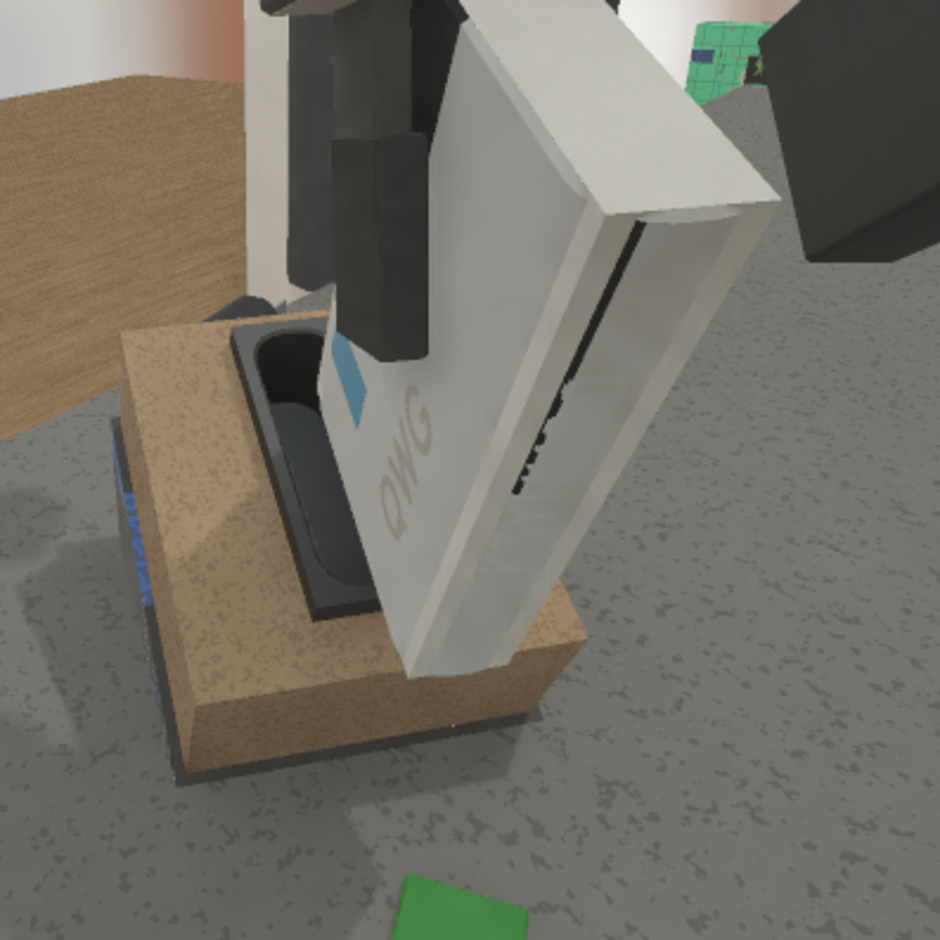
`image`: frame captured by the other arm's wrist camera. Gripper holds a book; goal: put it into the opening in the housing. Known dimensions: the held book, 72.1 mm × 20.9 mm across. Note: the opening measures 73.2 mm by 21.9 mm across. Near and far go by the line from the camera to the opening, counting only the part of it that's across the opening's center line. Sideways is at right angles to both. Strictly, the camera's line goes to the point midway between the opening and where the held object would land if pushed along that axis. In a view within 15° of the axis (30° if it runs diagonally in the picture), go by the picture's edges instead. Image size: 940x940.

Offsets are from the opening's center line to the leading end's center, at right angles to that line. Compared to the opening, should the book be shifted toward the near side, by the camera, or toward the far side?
Toward the far side, 21.9 mm.
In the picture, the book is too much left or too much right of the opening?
Too much right
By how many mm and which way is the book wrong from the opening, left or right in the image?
19.2 mm right
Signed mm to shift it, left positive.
19.2 mm
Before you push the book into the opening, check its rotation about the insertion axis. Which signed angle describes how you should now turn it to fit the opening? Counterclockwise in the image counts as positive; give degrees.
+3°
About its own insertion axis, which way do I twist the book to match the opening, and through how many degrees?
Counterclockwise, through 3 degrees.
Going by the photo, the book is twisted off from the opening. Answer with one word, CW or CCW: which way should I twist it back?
CCW
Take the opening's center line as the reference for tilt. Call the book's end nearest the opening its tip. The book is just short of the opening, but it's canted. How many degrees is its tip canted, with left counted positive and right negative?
-2°
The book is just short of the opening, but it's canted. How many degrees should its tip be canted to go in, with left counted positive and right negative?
+2°
